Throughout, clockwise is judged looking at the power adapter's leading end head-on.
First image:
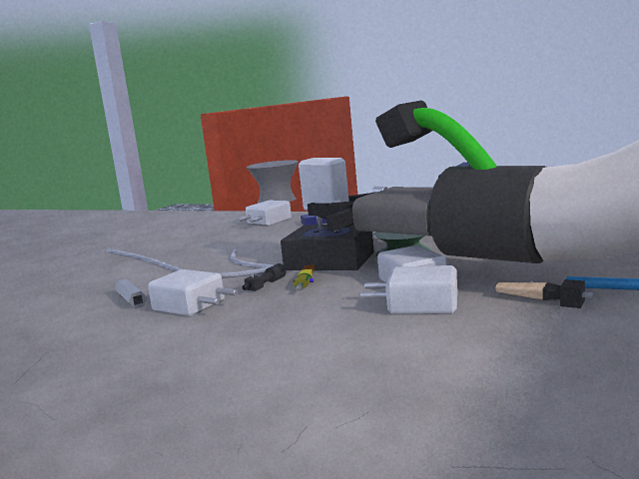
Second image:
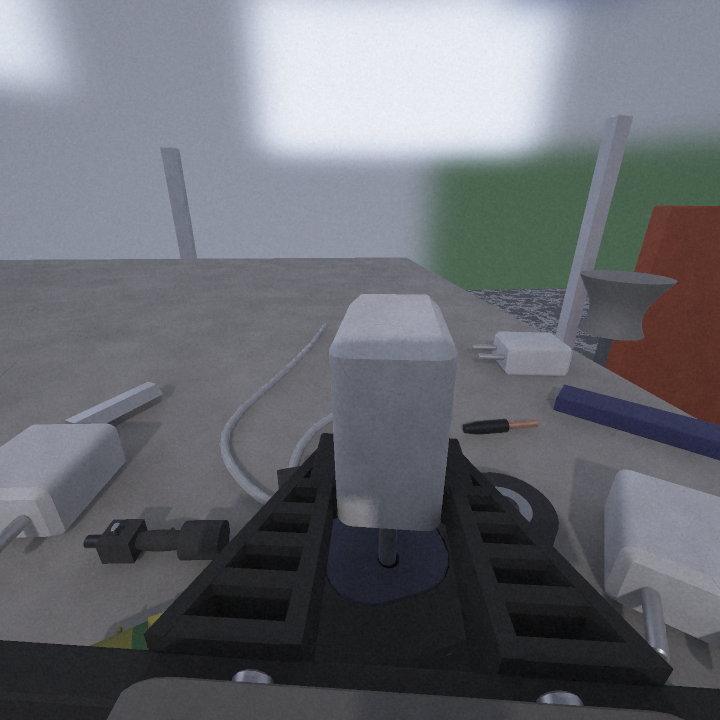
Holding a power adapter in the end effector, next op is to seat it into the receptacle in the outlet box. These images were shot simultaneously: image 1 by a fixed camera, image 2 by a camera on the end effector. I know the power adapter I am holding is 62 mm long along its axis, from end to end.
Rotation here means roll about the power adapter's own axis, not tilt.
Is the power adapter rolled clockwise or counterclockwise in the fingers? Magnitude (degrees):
2° counterclockwise
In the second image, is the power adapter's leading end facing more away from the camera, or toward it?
away
